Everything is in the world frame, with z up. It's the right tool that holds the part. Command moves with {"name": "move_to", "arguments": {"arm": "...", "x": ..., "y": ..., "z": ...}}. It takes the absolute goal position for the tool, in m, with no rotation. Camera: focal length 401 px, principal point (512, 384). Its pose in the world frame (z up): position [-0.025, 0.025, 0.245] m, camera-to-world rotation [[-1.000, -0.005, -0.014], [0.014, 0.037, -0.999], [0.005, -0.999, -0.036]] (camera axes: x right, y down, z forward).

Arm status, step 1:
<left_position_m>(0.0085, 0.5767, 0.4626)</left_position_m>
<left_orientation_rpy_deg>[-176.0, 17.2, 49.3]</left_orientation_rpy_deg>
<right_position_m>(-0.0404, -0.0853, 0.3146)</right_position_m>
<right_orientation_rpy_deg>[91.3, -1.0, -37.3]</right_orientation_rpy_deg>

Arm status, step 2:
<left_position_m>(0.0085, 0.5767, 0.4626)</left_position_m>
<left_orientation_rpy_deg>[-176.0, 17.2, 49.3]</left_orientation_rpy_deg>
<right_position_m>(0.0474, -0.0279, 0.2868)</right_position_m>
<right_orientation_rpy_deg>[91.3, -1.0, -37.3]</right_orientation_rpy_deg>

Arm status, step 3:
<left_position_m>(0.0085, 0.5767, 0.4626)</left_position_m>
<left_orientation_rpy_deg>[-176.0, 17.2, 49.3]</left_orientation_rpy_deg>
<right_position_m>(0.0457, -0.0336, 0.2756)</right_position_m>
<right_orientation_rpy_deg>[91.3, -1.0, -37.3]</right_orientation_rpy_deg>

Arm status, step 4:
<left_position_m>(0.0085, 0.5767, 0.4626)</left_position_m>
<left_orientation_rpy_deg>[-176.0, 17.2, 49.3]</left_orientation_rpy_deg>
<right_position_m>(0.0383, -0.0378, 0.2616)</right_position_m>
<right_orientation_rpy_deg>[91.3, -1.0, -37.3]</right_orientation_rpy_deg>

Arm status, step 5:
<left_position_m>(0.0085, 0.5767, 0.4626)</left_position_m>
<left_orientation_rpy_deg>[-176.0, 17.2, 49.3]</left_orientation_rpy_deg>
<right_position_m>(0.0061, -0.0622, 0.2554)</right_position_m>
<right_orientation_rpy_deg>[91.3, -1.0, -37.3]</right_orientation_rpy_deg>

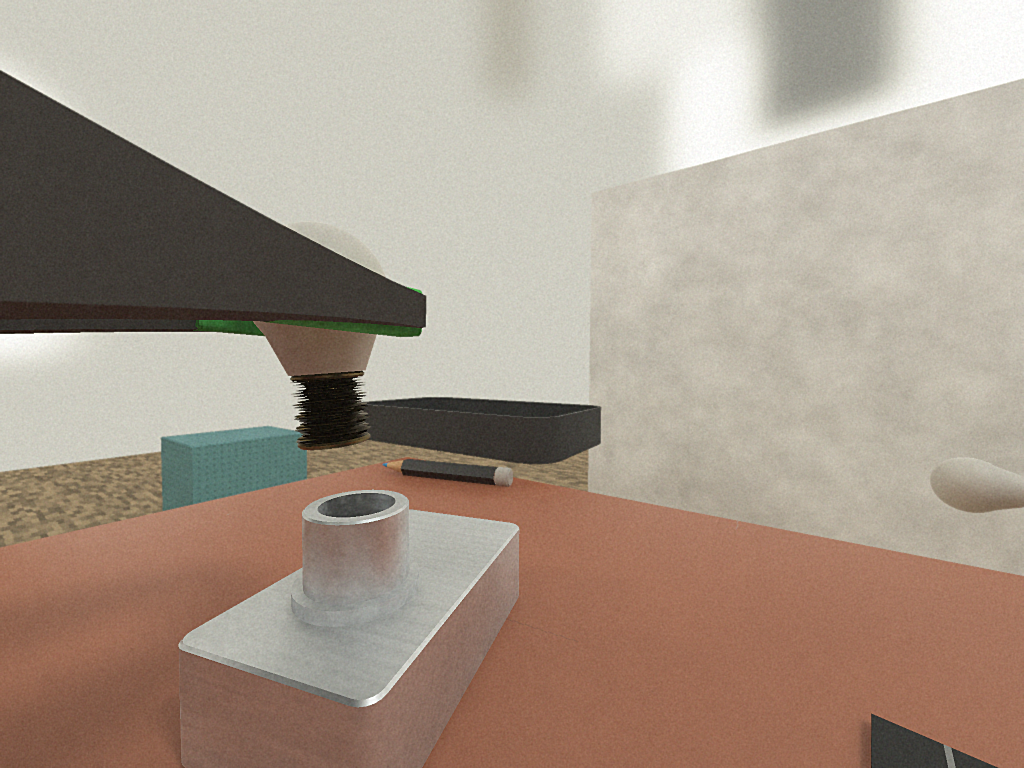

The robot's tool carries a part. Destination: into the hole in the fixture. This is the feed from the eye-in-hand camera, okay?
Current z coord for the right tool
0.2554 m
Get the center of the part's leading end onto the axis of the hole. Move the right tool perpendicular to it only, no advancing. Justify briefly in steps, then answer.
Now at (0.0061, -0.0622, 0.2554)
Move by (-0.0038, -0.0014, 0.0000)
x: 0.0061 - 0.0038 = 0.0023
y: -0.0622 - 0.0014 = -0.0636
z: 0.2554 + 0.0000 = 0.2554
Answer: {"name": "move_to", "arguments": {"arm": "right", "x": 0.0023, "y": -0.0636, "z": 0.2554}}
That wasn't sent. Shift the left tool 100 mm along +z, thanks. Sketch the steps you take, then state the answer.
Now at (0.0085, 0.5767, 0.4626)
Move by (0.0000, 0.0000, 0.1000)
x: 0.0085 + 0.0000 = 0.0085
y: 0.5767 + 0.0000 = 0.5767
z: 0.4626 + 0.1000 = 0.5626
Answer: {"name": "move_to", "arguments": {"arm": "left", "x": 0.0085, "y": 0.5767, "z": 0.5626}}
